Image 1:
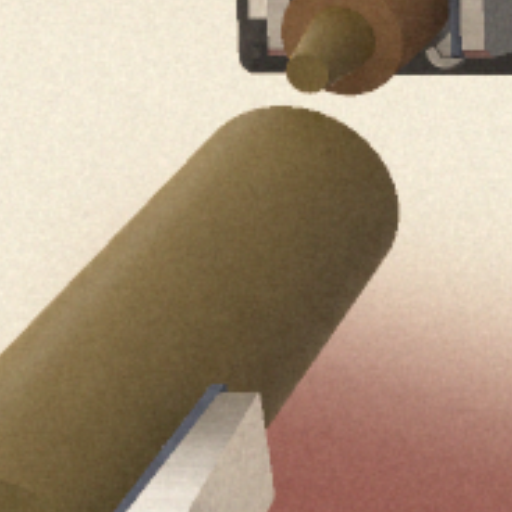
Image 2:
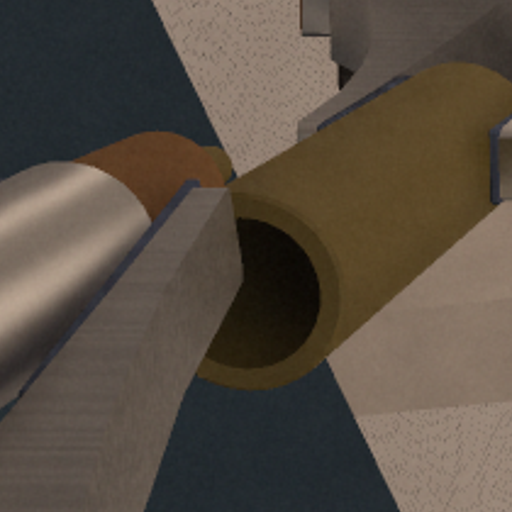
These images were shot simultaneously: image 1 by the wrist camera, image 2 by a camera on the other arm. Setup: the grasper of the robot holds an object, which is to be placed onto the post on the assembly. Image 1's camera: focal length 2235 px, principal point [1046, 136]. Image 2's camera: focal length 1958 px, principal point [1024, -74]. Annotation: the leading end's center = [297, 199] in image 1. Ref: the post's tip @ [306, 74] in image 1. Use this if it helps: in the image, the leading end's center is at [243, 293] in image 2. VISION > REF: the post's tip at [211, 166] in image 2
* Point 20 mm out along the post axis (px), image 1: [193, 189]
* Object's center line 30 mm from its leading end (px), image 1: [120, 416]
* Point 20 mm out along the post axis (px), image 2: [325, 99]
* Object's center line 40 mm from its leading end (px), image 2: [434, 156]
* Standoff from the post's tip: 0 mm
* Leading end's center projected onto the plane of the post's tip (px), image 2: [241, 294]
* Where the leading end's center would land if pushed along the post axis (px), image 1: [299, 197]
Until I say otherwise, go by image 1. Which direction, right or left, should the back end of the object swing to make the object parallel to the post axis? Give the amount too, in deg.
0°
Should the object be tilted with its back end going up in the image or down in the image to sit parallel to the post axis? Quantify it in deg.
Up, 1°
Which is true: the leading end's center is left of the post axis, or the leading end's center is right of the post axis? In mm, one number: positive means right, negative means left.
-2
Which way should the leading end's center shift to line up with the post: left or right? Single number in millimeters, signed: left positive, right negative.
-2
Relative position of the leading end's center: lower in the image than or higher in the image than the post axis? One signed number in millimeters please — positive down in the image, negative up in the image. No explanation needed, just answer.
+9
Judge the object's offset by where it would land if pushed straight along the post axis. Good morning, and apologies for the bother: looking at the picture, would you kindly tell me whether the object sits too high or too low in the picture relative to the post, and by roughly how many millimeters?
Too low, by 9 mm
